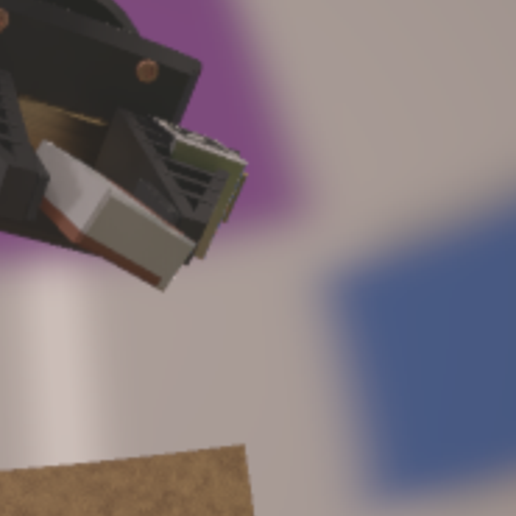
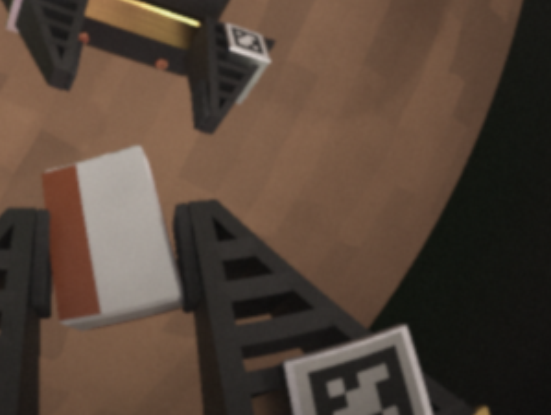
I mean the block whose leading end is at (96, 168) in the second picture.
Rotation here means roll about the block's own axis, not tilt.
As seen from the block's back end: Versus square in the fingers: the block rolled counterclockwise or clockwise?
counterclockwise
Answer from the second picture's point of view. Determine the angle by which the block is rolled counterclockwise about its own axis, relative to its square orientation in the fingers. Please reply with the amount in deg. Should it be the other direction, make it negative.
+15
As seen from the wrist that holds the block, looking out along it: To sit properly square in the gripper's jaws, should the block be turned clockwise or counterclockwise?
clockwise
